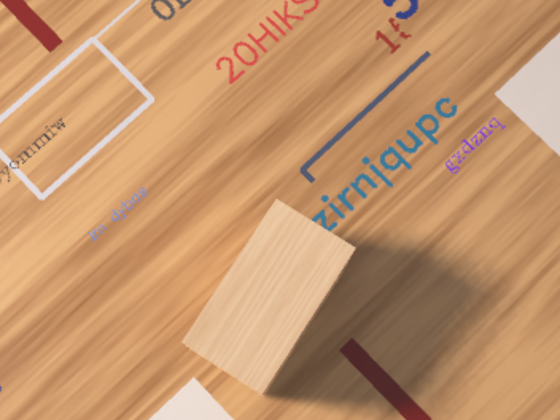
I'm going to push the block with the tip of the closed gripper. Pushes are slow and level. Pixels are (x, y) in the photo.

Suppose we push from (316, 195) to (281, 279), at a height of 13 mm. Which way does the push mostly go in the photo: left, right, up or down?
down

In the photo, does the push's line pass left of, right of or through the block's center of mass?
Through it

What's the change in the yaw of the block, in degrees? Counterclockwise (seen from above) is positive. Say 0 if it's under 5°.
0
